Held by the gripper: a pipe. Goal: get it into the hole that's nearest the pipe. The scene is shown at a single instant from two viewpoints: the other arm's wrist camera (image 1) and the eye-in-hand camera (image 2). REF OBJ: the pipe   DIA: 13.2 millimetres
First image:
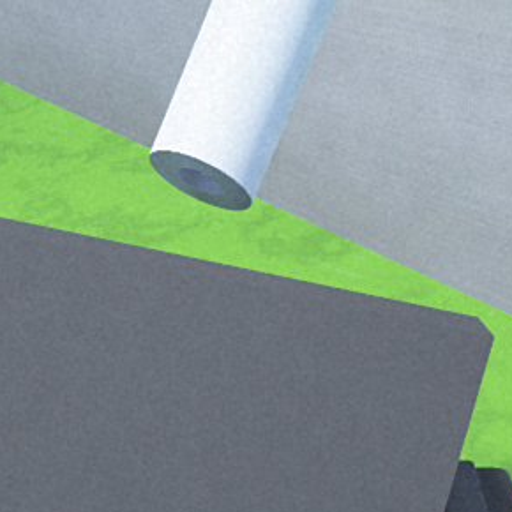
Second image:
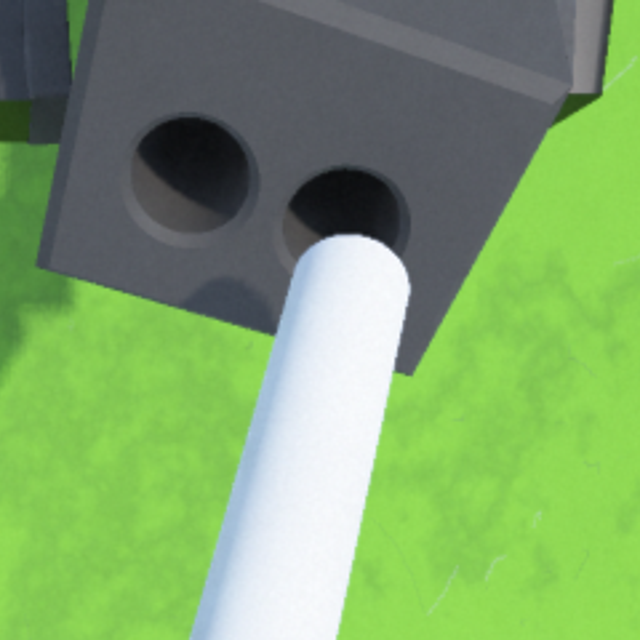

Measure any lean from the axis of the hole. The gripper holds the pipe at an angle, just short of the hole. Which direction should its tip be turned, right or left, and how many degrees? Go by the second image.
Left, 10 degrees
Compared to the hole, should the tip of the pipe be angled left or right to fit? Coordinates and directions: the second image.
Left.
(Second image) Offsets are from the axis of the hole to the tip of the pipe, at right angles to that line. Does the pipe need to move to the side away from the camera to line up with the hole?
Yes
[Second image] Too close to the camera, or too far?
Too close.
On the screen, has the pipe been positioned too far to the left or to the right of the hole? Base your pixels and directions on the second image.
It has been positioned too far to the right.
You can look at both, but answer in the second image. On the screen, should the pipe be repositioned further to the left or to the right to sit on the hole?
It should be repositioned further to the left.
